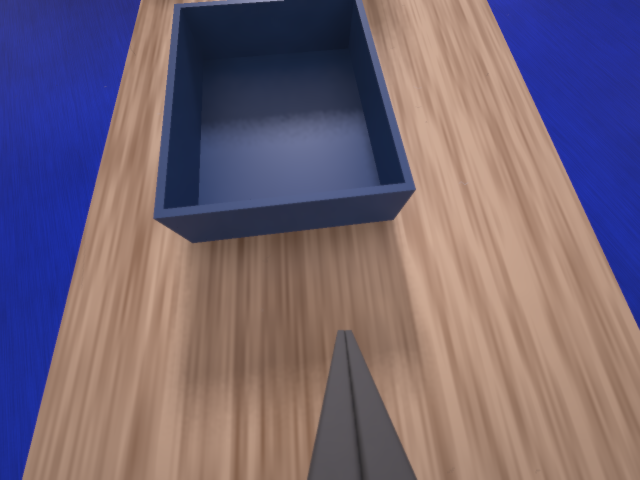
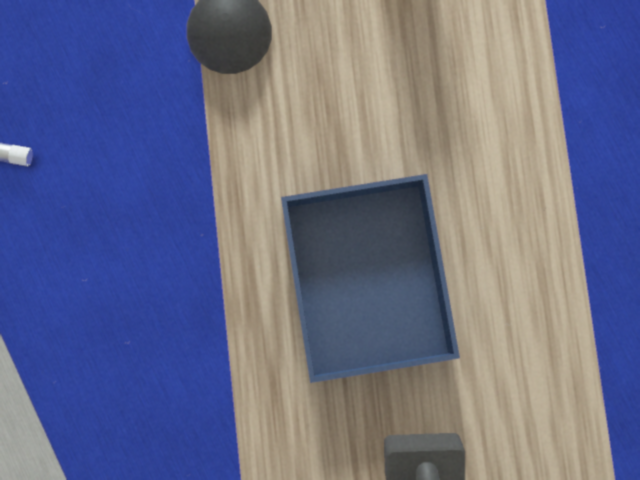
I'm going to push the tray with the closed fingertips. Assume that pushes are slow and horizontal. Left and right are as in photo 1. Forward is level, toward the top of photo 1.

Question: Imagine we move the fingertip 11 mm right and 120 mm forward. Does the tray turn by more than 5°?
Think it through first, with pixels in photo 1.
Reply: The push goes from (343, 340) to (357, 105).
In photo 1, it goes mostly up.
The center of mass is at (282, 117). Projected to the push's height, it's at (278, 91).
The push's line passes right of the center of mass.
Pushing up, right of the center of mass, turns it counterclockwise.
Answer: Yes.

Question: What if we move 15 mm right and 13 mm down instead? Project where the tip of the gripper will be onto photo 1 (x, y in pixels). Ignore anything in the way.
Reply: (375, 338)

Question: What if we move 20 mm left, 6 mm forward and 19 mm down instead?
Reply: (296, 323)
